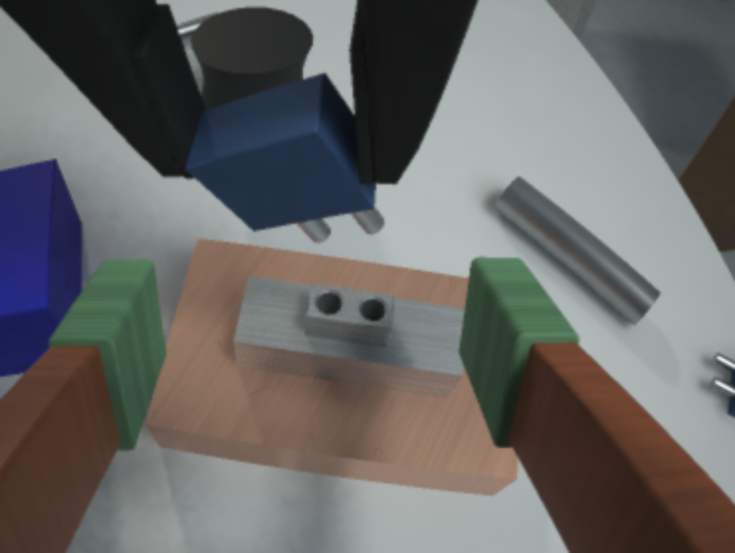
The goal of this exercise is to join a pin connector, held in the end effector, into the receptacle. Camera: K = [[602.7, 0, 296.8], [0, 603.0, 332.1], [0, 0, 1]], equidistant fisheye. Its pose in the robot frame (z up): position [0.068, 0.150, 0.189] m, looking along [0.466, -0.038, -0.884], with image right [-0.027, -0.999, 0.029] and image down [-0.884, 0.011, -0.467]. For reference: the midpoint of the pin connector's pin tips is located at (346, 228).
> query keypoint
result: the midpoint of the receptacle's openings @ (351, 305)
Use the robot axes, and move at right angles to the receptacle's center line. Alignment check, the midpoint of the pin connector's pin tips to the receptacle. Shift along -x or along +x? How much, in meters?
0.0066 m +x
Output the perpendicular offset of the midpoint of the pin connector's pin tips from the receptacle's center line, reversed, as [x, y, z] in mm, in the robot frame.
[6.6, -5.9, 0.0]
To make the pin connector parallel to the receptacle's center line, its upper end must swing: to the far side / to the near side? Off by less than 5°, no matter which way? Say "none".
Far side
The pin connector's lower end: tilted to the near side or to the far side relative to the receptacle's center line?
Far side
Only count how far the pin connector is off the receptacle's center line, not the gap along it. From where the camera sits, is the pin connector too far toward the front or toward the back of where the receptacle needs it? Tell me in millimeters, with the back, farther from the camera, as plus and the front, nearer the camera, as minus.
-7.7 mm
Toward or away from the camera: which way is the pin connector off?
Toward the camera
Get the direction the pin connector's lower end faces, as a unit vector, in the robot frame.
[0.02, -0.51, -0.86]
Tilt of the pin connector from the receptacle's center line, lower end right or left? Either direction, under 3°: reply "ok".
Right
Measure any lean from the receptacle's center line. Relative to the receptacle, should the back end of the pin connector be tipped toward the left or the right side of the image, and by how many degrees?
Toward the right side, 29.7 degrees
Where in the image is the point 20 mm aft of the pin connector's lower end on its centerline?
(298, 173)
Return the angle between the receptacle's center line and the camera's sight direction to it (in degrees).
31.1
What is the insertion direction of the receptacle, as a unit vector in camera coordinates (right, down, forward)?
[-0.03, 0.47, 0.88]
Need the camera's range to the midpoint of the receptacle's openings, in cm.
16.2 cm
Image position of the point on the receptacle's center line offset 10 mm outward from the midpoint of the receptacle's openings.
(355, 285)
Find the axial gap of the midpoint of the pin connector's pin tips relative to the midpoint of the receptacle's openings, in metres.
0.0421
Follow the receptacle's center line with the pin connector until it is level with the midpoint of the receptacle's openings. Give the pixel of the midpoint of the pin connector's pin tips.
(331, 327)
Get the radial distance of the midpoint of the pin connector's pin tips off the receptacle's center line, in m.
0.0088
